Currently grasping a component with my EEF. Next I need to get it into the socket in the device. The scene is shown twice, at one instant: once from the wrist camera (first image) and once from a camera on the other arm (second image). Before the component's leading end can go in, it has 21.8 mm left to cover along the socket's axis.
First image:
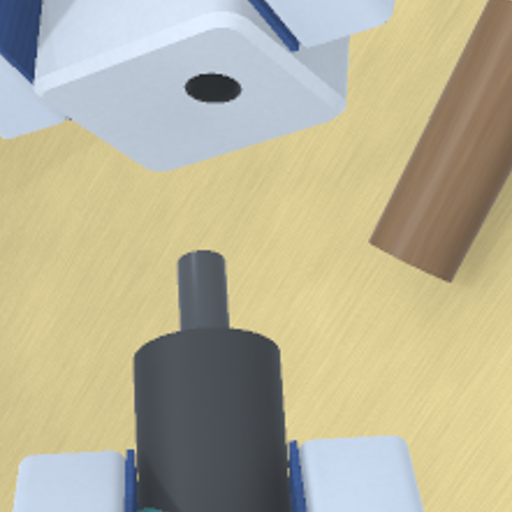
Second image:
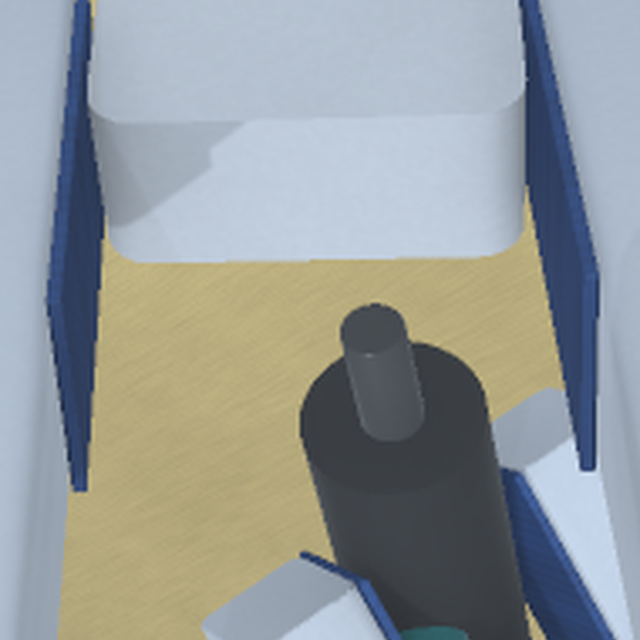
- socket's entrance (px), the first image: (213, 88)
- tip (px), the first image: (201, 261)
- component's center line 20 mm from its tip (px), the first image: (209, 419)
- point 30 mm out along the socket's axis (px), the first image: (196, 319)
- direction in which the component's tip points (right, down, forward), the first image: [-0.03, -0.95, 0.32]
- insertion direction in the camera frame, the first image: [0.08, -0.96, 0.28]
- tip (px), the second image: (372, 328)
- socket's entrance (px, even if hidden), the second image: (378, 160)
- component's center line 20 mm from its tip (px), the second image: (404, 465)
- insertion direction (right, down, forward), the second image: [-0.11, -0.76, -0.64]
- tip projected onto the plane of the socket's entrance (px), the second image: (363, 147)
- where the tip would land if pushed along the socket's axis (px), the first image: (212, 96)
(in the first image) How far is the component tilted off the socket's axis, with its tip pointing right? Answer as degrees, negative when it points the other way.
-6.5
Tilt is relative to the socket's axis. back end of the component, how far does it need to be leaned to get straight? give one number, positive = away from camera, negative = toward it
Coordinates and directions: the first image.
+2.4°
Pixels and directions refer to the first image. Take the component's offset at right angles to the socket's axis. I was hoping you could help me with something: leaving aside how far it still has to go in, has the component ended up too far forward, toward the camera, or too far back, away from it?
back
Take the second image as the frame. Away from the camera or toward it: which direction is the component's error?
Away from the camera.
